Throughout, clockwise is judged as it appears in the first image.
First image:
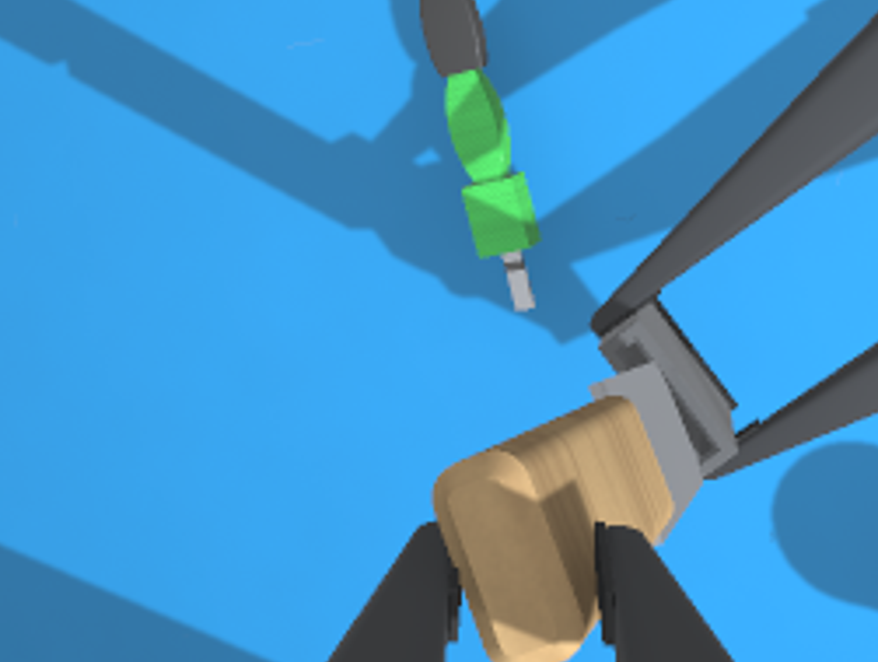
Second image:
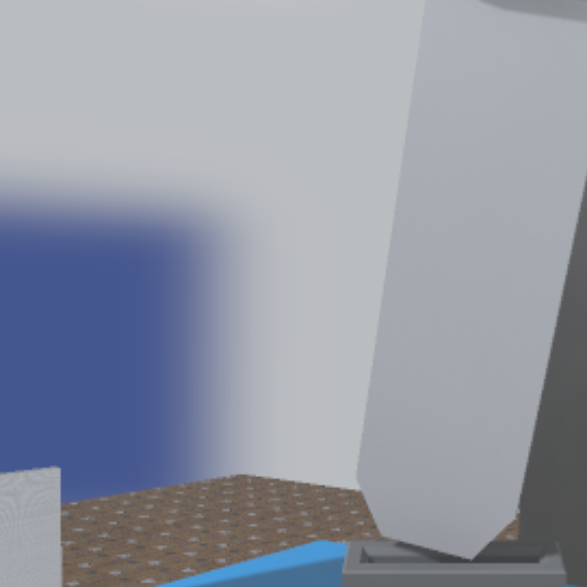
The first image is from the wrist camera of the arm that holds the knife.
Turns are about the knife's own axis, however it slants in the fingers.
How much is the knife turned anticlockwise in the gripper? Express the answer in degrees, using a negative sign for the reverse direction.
23.2
